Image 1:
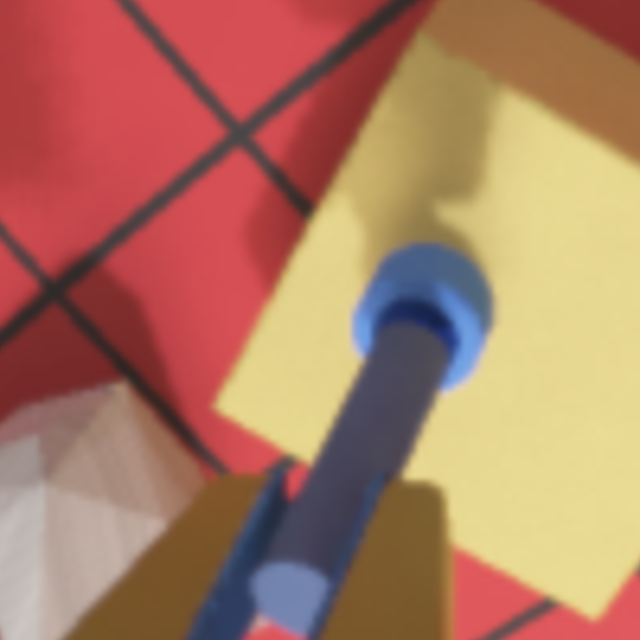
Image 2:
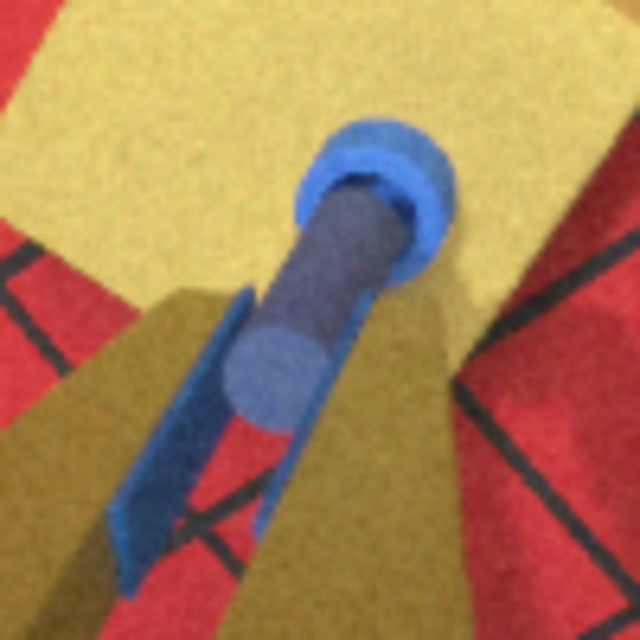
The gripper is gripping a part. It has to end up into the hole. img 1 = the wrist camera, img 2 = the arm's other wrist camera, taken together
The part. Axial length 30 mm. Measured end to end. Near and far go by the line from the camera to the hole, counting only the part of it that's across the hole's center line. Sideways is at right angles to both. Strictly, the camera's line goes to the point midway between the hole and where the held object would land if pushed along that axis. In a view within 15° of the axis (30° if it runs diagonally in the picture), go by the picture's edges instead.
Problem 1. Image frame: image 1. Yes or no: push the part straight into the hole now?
No. Tilt the part's rear end 6° towards the camera, pivoting on its leading end. Then push it straight in.
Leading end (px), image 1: (410, 357)
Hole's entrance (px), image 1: (415, 338)
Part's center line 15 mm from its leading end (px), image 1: (356, 471)
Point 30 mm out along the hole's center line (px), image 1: (317, 547)
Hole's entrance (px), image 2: (367, 219)
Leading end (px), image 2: (355, 233)
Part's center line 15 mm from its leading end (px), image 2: (319, 301)
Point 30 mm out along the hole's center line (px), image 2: (271, 404)
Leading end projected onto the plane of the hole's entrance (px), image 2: (363, 217)
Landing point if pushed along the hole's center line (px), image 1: (418, 339)
